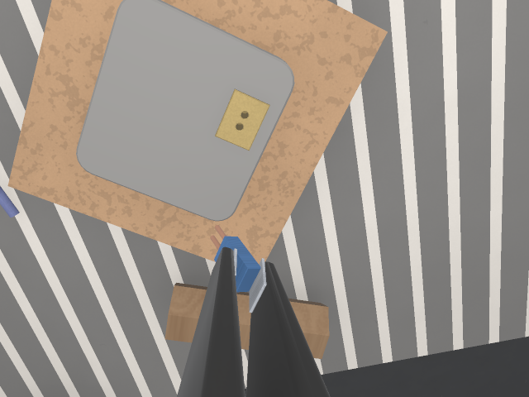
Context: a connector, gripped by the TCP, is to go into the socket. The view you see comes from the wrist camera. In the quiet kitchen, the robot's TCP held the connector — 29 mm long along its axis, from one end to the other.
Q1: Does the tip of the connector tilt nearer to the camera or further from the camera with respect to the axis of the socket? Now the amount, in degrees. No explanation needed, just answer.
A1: 10 degrees nearer
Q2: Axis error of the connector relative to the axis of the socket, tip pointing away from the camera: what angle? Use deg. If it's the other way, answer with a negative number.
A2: -10
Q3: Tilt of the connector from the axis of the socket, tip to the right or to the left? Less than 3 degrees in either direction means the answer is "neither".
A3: left
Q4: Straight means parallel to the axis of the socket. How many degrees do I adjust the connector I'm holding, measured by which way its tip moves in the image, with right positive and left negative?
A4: 29°
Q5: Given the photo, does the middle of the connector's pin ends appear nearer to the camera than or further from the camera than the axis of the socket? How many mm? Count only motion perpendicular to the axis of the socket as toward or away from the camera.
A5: 42.4 mm further
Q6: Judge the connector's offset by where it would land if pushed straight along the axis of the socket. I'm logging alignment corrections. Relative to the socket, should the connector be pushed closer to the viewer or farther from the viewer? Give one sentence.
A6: It should be pushed closer to the viewer.
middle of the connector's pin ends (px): (214, 232)
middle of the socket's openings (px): (242, 121)
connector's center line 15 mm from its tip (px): (231, 255)
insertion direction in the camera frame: [-0.03, -0.40, 0.92]
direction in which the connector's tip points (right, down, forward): [-0.49, -0.54, 0.69]
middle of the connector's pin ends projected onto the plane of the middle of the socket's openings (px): (216, 216)
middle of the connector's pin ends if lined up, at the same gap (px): (241, 130)
